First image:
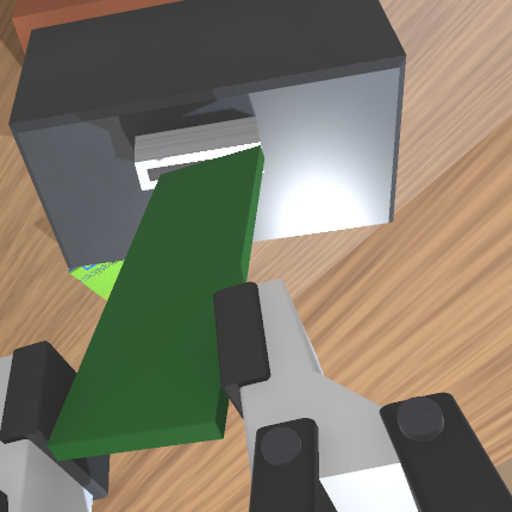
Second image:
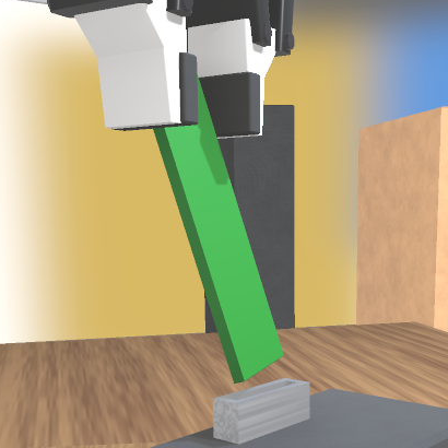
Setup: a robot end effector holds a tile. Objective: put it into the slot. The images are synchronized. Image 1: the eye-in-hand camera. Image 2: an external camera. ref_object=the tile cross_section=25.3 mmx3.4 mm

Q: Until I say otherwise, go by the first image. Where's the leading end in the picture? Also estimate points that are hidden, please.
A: (211, 166)
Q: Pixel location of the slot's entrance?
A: (199, 167)
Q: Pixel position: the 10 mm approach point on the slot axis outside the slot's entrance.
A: (201, 193)
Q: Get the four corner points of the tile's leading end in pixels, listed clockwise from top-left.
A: (160, 174), (260, 144), (264, 157), (165, 186)
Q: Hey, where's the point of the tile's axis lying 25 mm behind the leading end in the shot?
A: (196, 217)
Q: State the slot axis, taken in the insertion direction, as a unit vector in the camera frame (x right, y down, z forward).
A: [0.00, -0.73, 0.69]
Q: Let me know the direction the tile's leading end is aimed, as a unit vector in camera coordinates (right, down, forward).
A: [0.19, -0.56, 0.81]
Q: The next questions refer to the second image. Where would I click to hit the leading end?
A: (260, 369)
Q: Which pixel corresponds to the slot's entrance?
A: (263, 390)
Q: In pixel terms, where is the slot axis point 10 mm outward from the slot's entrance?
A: (262, 354)
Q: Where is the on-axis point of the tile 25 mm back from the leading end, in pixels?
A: (233, 284)
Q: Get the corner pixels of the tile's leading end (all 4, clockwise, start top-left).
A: (234, 383), (274, 357), (284, 355), (244, 381)
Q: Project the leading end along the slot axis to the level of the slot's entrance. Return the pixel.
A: (260, 386)
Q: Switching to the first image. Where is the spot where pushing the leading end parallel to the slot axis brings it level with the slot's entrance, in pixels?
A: (210, 153)
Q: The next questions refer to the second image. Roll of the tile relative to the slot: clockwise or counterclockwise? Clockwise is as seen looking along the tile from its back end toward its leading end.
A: counterclockwise
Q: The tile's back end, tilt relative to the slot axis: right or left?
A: left
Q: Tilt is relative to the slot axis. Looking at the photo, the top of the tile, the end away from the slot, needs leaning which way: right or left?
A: right
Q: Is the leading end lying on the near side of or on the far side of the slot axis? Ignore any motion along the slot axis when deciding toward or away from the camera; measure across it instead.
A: far side
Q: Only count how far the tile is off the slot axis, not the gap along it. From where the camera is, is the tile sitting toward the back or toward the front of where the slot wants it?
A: back
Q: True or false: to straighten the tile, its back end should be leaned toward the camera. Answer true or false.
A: true
